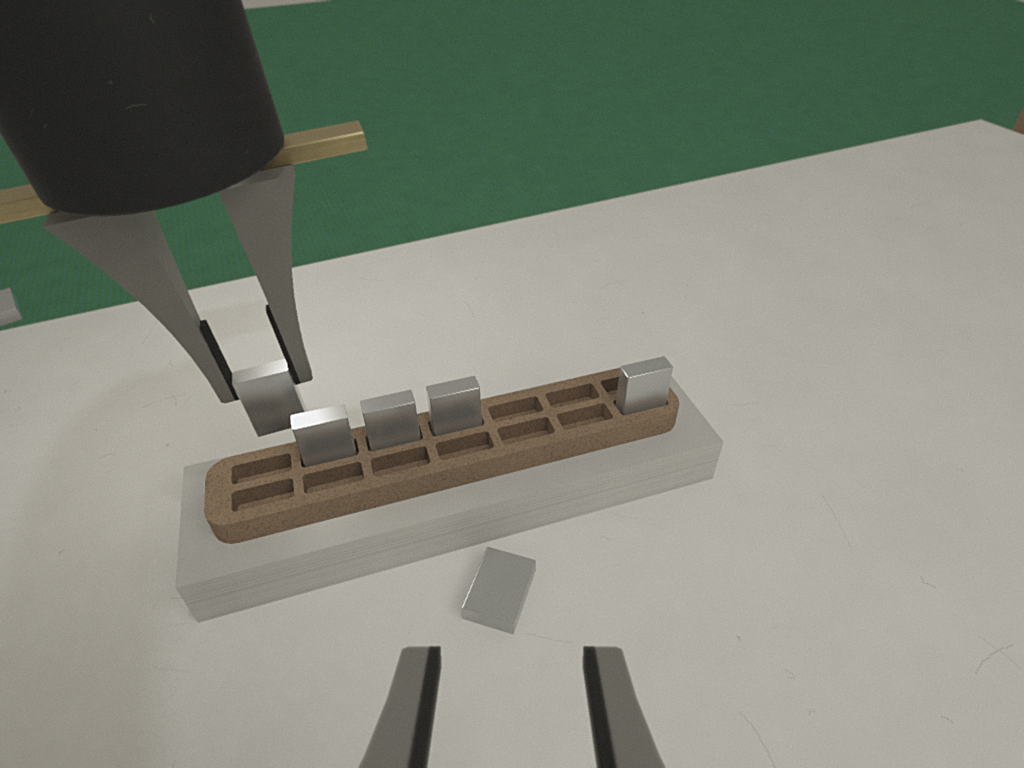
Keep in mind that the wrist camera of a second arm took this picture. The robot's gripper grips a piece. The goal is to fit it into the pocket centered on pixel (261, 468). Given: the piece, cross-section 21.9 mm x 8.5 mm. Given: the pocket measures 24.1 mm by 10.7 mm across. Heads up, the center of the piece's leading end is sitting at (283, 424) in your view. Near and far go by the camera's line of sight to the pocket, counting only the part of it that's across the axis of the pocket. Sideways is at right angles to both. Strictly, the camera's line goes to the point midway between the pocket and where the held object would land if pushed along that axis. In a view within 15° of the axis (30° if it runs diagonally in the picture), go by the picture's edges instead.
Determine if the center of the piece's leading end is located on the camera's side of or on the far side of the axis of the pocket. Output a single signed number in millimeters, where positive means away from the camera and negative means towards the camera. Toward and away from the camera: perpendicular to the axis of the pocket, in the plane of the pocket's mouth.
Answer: 15
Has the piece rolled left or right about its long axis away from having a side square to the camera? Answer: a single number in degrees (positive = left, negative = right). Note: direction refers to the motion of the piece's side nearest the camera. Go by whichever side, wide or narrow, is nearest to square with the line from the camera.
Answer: 12
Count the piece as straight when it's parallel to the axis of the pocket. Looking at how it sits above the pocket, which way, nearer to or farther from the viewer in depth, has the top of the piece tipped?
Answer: Away from the viewer
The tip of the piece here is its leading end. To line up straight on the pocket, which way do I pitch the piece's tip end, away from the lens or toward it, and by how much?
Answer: Away from the lens, 2°
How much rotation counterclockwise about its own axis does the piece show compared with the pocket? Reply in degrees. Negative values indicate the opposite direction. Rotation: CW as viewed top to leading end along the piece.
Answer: 0
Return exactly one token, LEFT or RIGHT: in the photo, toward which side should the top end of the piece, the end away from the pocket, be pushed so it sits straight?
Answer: RIGHT
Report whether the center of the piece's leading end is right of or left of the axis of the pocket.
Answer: Right
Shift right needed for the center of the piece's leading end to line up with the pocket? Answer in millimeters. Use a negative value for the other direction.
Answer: -14
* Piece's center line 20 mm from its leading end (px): (268, 389)
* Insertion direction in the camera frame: [0.01, 0.75, 0.66]
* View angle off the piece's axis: 51°
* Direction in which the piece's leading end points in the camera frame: [0.08, 0.75, 0.66]
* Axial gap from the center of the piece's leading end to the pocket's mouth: 6 mm
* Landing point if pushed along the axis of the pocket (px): (286, 434)
